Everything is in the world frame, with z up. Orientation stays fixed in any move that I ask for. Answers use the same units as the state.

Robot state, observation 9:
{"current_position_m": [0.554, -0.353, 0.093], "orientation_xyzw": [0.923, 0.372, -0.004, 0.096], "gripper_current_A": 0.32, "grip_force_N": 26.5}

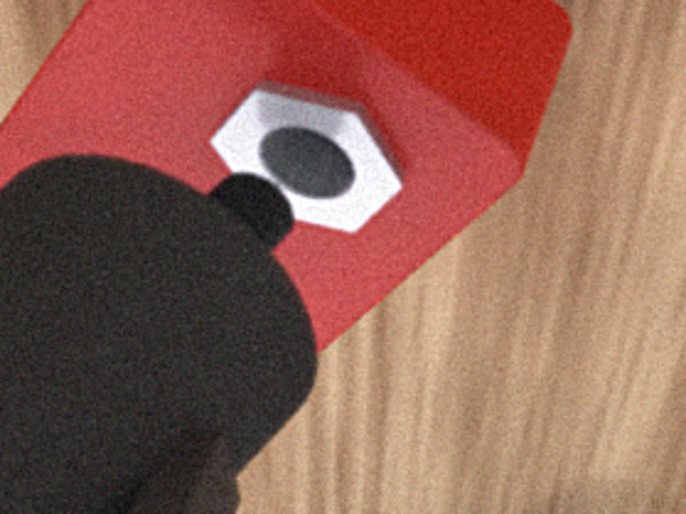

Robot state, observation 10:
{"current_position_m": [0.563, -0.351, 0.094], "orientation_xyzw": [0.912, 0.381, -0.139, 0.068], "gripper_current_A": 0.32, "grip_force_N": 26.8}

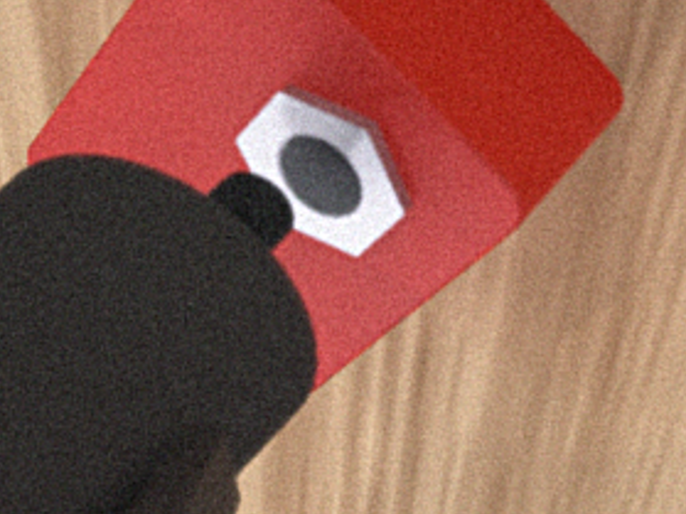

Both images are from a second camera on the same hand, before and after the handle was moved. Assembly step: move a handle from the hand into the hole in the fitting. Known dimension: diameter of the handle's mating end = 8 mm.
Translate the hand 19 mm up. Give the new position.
[0.563, -0.351, 0.113]

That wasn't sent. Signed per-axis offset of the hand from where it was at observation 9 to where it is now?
[0.009, 0.002, 0.001]
